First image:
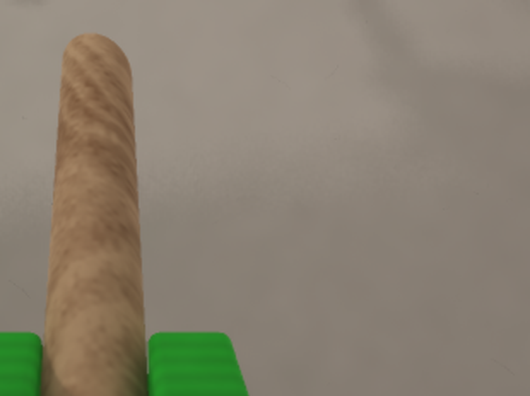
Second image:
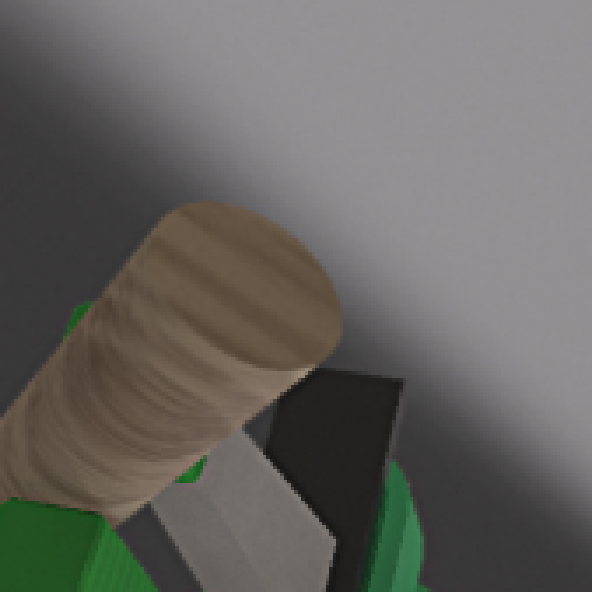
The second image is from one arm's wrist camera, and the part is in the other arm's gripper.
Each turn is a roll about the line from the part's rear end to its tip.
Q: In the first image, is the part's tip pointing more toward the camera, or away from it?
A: Away

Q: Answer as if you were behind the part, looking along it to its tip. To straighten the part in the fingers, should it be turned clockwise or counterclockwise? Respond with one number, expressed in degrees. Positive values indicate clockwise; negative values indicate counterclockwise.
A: 14

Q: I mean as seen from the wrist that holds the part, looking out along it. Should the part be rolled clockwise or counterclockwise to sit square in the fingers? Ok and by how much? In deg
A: 14 degrees clockwise

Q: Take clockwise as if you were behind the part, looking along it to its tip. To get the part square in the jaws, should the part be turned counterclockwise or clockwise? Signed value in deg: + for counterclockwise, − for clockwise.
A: -14
